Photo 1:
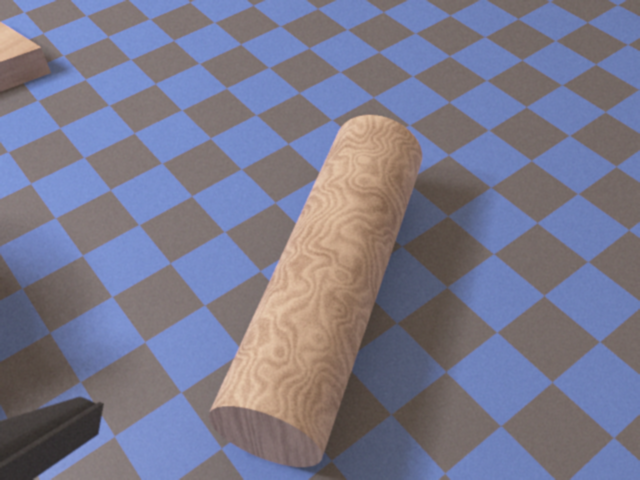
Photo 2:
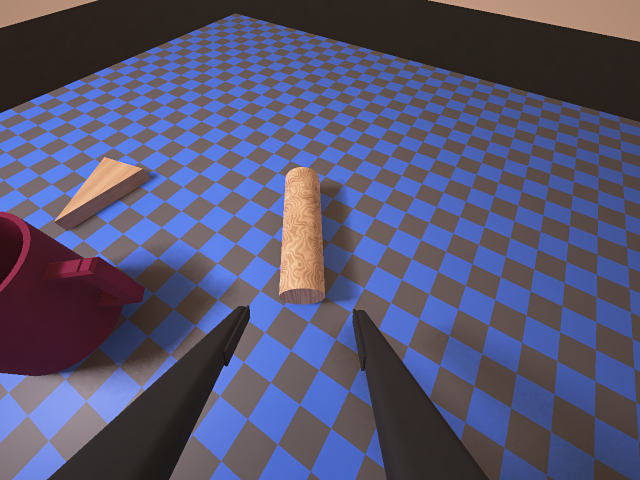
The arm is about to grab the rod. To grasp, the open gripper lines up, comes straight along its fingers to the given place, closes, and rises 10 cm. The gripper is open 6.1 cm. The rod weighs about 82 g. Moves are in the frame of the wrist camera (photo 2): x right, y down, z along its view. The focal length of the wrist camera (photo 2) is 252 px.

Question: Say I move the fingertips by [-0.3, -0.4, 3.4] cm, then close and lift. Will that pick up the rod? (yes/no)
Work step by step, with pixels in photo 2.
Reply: Open fingertips: [259, 292] and [343, 295]
Their height above the table: 3.6 cm
Way in: clear.
Between the pads: nothing. They close 0.3 cm short of it.
Answer: no

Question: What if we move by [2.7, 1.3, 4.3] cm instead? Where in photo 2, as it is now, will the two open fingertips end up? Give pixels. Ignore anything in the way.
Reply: [301, 312] and [381, 315]

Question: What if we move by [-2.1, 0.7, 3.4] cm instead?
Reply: [234, 308] and [318, 311]

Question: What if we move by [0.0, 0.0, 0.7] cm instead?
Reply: [253, 308] and [351, 311]

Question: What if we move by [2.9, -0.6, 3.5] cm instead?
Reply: [302, 289] and [385, 292]

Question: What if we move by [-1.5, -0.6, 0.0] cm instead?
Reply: [225, 301] and [328, 304]

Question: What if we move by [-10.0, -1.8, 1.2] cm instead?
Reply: [100, 277] and [194, 281]

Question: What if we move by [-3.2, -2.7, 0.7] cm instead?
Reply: [202, 264] and [300, 267]

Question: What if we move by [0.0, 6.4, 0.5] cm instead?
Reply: [252, 412] and [351, 416]
